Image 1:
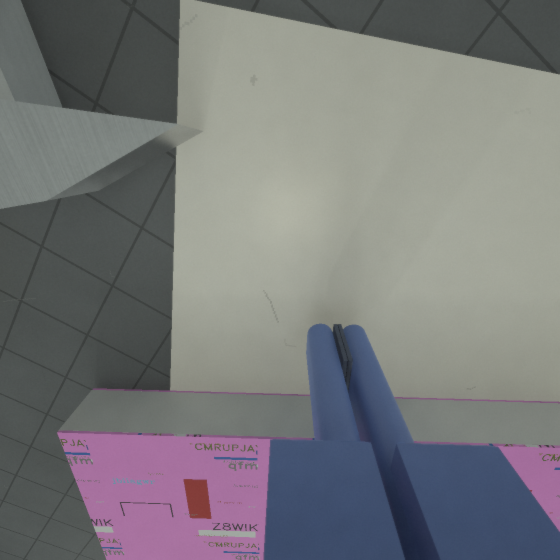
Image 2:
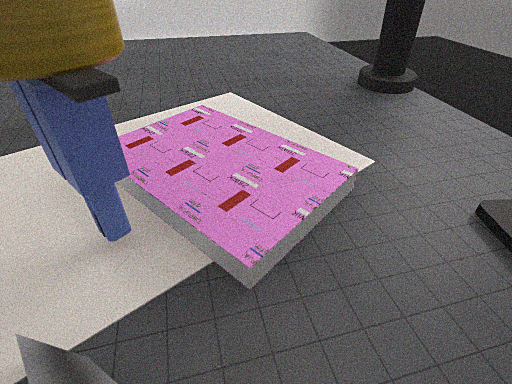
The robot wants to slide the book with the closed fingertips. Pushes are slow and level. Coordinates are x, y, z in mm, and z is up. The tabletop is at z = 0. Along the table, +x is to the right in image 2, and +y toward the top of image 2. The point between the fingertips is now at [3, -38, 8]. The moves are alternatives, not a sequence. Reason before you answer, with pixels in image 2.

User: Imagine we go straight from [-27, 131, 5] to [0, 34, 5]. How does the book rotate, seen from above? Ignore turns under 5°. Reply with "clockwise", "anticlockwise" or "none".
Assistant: Center of mass: [218, 167]
Path: [144, 128] to [142, 176]
Looking along the push, its line passes 70 mm right of the center of mass.
Pushing on the right turns it counterclockwise.
Answer: anticlockwise

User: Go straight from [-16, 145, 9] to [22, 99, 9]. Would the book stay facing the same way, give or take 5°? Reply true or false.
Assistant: Center of mass: [218, 167]
Path: [155, 120] to [179, 138]
Looking along the push, its line passes 1 mm left of the center of mass.
That leaves almost no lever to turn it.
Answer: true

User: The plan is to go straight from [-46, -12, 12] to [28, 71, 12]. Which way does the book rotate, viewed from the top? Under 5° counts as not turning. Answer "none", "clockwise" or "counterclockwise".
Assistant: Center of mass: [218, 167]
Path: [65, 202] to [179, 149]
Looking along the push, its line passes 53 mm left of the center of mass.
Pushing on the left turns it clockwise.
Answer: clockwise

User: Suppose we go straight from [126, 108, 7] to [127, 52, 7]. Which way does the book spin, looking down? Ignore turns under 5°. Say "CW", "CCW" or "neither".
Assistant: Center of mass: [218, 167]
Path: [274, 137] to [278, 165]
Looking along the push, its line passes 57 mm left of the center of mass.
Pushing on the left turns it clockwise.
Answer: CW

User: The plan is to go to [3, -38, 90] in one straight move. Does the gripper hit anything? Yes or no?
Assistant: Path of the gripper's tip: [115, 229] to [73, 128]
Height above the table: 8 mm to 90 mm
Nothing is in the way.
Answer: No

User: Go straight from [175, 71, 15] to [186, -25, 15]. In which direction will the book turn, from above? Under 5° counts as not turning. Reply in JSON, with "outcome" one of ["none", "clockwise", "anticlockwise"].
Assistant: Center of mass: [218, 167]
Path: [324, 147] to [363, 212]
Looking along the push, its line passes 107 mm left of the center of mass.
Pushing on the left turns it clockwise.
Answer: {"outcome": "clockwise"}

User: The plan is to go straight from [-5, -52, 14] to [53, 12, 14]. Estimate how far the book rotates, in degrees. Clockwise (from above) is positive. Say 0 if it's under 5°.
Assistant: Center of mass: [218, 167]
Path: [94, 239] to [193, 183]
Looking along the push, its line passes 4 mm right of the center of mass.
That leaves almost no lever to turn it.
Answer: 0

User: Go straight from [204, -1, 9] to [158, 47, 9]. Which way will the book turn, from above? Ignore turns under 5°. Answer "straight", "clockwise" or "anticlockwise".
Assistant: Center of mass: [218, 167]
Path: [374, 198] to [310, 165]
Looking along the push, its line passes 68 mm right of the center of mass.
Pushing on the right turns it counterclockwise.
Answer: anticlockwise
